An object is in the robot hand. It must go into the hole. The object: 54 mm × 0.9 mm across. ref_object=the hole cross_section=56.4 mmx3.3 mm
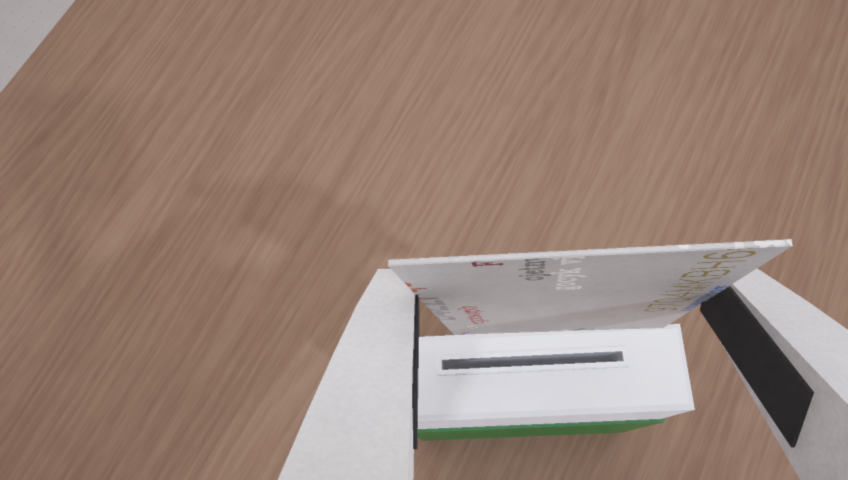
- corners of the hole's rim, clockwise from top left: [441, 359], [622, 350], [624, 361], [441, 370]
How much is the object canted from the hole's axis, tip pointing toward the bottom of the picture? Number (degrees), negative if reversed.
-5
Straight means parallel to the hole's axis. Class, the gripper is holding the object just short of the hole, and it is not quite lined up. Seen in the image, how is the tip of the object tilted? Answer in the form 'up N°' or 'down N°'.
up 5°
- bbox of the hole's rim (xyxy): [441, 350, 624, 370]
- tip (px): [556, 329]
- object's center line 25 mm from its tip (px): [560, 316]
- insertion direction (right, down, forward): [0.07, 0.33, 0.94]
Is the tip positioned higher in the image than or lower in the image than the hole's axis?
higher
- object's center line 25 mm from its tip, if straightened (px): [569, 307]
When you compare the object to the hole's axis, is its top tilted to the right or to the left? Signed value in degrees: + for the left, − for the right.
5
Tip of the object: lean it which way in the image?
Left
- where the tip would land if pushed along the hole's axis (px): [542, 352]
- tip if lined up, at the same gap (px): [543, 339]
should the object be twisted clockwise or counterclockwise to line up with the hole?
counterclockwise
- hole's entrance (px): [531, 360]
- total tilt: 7 degrees
